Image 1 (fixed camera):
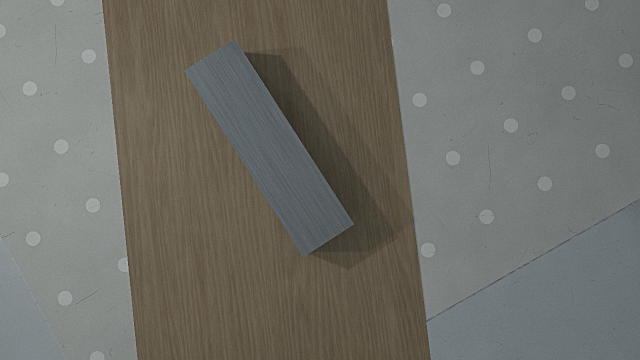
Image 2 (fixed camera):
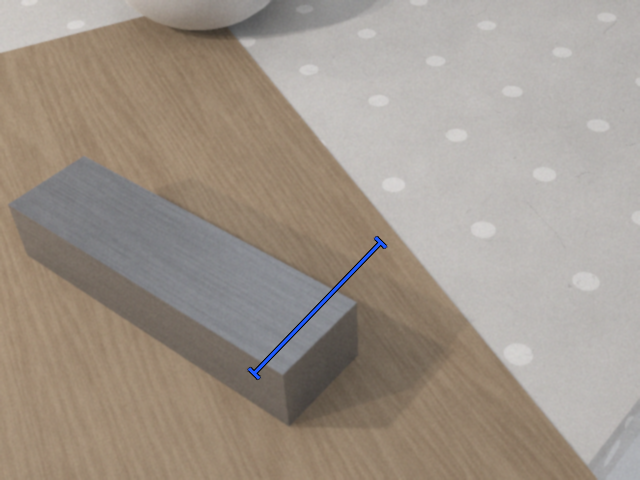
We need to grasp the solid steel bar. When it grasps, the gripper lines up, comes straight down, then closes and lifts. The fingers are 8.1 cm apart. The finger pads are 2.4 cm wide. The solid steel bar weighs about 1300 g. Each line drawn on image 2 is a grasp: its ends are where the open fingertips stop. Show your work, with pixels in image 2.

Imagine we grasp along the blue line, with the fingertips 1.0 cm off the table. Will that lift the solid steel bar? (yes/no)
Open fingertips: [254, 373] and [380, 242]
Way in: a finger hits the solid steel bar at [263, 363].
Answer: no
